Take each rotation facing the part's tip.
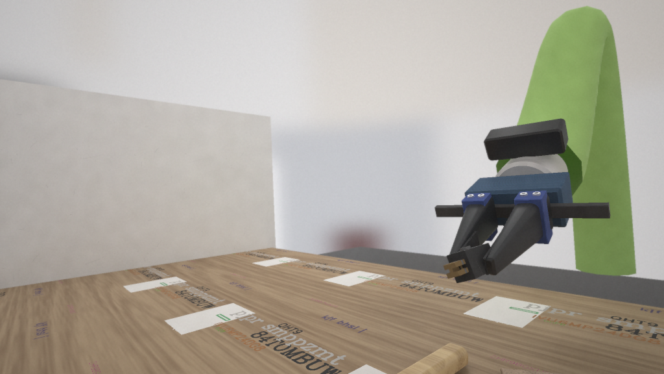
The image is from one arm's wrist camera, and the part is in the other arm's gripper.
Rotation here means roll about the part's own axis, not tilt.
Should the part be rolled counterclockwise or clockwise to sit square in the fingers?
Clockwise
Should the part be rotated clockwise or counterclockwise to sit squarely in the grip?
Clockwise
